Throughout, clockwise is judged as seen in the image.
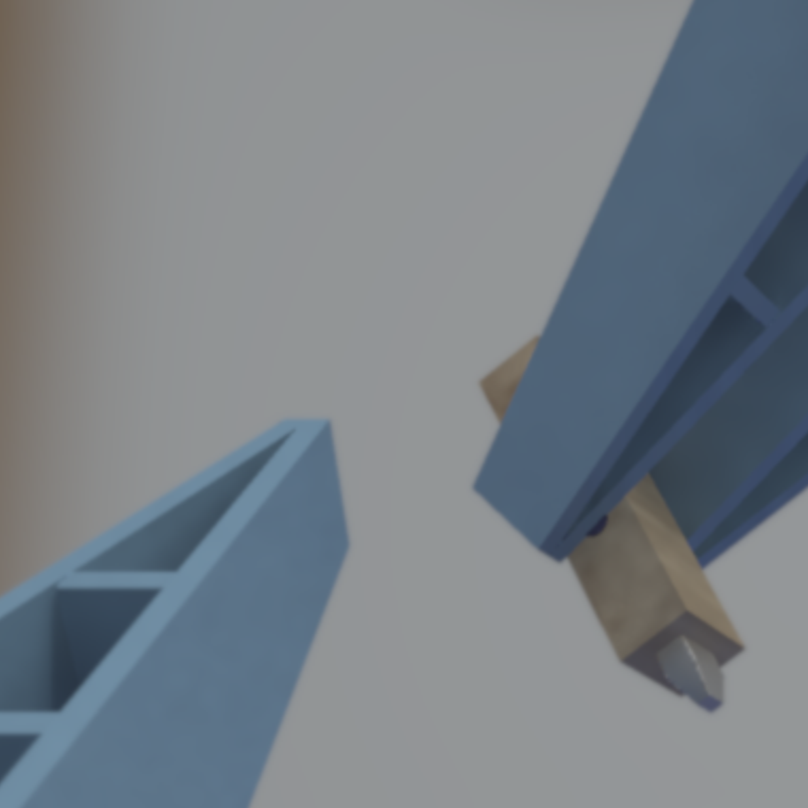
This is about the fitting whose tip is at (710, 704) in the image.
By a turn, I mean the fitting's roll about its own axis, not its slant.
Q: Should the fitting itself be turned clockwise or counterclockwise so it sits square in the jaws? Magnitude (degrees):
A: Counterclockwise, 1 degree
